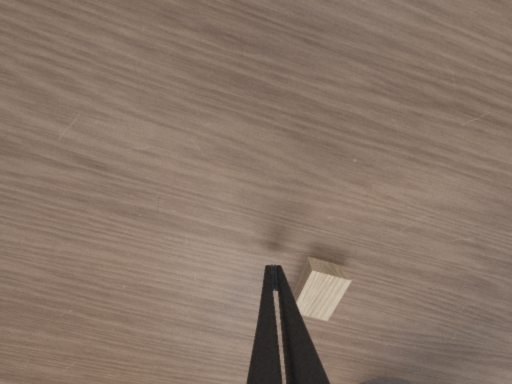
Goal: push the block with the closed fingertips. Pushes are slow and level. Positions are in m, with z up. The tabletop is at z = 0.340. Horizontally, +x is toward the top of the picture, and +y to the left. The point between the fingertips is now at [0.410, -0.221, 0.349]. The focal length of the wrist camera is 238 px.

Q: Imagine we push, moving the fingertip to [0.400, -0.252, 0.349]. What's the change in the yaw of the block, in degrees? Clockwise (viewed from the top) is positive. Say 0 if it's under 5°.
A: 32

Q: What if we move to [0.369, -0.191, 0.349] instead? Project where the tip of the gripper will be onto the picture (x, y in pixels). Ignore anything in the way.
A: [229, 314]
